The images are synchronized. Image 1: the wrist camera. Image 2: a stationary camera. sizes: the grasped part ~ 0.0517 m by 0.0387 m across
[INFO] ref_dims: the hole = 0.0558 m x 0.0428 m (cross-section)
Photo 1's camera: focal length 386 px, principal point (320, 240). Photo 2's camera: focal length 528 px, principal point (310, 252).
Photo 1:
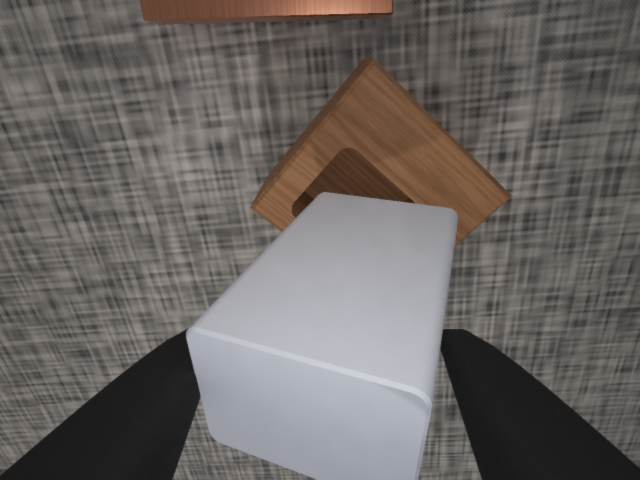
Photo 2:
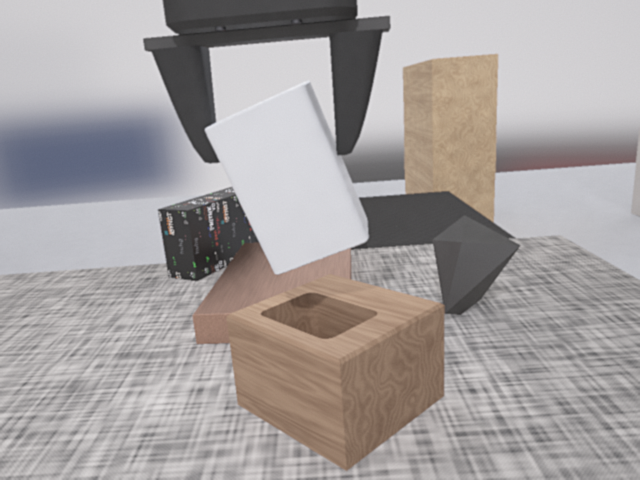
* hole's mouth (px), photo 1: (360, 215)
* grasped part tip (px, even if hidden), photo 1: (380, 245)
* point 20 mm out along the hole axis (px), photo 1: (363, 232)
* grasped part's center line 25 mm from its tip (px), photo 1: (364, 281)
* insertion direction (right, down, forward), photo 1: [0.03, -0.43, 0.90]
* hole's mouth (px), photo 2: (317, 313)
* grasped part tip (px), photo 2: (322, 246)
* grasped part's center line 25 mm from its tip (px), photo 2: (304, 204)
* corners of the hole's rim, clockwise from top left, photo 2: (256, 313), (310, 291), (382, 312), (326, 341)
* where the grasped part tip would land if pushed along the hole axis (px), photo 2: (327, 311)
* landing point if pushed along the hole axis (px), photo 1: (371, 210)

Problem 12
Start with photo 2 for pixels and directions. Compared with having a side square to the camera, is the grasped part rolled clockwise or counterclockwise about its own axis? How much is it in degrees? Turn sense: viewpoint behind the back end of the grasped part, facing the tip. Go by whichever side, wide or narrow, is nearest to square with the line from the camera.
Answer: clockwise, 11°

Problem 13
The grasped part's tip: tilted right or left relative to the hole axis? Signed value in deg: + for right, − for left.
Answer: 19

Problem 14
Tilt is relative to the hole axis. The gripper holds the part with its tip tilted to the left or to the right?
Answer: The tip is tilted to the right.

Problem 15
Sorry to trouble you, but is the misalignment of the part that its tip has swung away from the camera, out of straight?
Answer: Yes

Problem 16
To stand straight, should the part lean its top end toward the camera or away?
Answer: away

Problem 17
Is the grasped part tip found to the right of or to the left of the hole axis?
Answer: right

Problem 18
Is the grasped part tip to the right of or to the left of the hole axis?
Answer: right

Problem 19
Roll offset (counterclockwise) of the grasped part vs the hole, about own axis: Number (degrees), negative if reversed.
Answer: 41

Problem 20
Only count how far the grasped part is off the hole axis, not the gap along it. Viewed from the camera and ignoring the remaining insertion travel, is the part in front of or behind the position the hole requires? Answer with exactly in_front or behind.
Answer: behind

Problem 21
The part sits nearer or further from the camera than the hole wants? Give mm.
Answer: Further, 2.1 mm.

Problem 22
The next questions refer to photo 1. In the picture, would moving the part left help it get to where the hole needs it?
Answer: Yes

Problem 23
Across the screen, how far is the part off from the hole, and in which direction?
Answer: 5.6 mm to the right
